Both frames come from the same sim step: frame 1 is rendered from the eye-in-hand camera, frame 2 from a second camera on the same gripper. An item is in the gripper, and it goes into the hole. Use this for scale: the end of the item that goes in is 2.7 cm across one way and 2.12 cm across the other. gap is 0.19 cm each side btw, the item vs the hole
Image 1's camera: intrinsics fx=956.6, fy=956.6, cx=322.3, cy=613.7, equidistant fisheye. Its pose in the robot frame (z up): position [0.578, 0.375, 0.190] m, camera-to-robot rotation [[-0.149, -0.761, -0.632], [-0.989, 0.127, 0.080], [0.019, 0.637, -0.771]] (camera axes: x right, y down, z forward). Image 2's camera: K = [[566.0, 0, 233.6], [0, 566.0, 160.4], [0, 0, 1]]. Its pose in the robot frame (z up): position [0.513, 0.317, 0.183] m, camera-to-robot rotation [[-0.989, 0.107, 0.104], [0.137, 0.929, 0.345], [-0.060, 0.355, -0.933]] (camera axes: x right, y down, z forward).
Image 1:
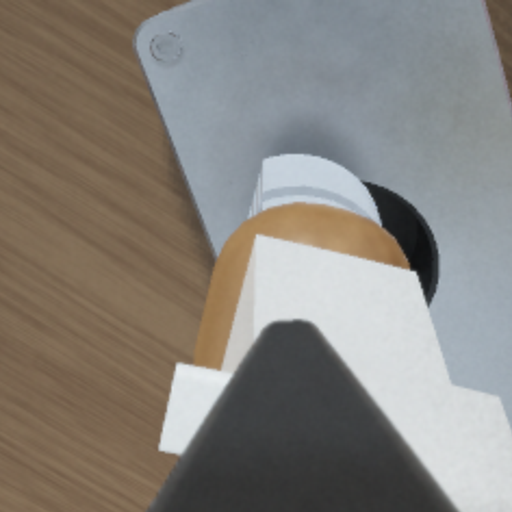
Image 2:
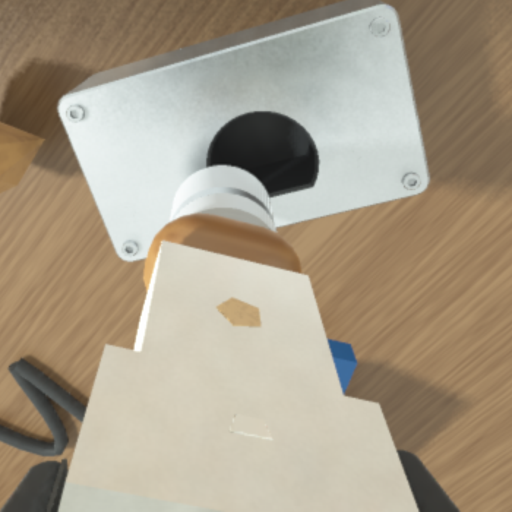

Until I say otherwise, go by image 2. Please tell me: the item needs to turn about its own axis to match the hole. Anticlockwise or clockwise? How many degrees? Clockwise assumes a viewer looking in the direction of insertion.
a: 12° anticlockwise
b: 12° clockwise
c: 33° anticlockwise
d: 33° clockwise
c
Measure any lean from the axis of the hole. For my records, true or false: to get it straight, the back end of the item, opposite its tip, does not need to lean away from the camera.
False
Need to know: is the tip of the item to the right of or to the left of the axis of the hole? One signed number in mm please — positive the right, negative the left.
-10.0
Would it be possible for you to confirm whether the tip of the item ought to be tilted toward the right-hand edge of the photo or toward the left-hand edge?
It ought to be tilted toward the right-hand edge.
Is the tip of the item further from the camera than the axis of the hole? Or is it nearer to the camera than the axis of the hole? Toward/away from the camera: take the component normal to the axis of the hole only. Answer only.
further
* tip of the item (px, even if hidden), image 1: (294, 231)
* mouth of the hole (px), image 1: (346, 269)
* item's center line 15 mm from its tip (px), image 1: (296, 269)
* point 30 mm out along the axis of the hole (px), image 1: (354, 335)
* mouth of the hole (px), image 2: (262, 165)
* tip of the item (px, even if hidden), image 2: (221, 209)
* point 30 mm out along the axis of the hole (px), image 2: (260, 210)
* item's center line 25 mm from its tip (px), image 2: (222, 253)
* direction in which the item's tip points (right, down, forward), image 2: [-0.03, -0.33, 0.94]
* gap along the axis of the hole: 12.3 mm
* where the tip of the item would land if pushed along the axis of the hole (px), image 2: (225, 191)
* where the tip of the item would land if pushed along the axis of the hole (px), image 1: (294, 211)
